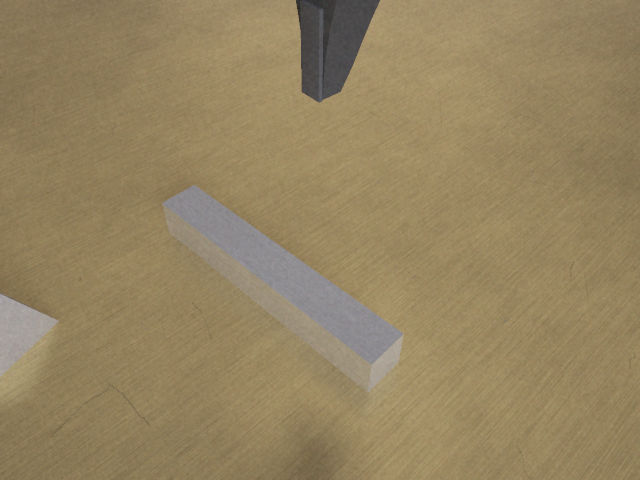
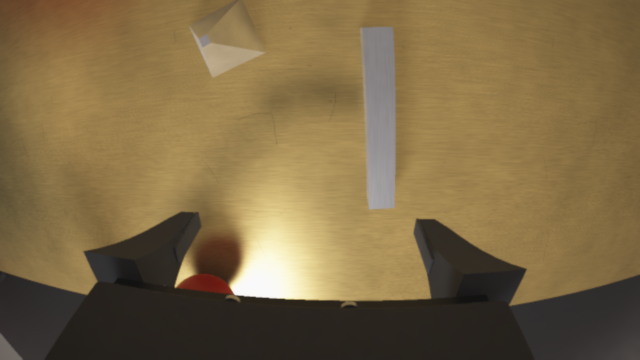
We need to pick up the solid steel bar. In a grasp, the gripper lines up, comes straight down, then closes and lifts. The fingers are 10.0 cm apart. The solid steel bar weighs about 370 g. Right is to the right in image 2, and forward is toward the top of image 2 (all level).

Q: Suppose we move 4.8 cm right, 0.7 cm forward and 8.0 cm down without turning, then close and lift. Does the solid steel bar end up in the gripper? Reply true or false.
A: false
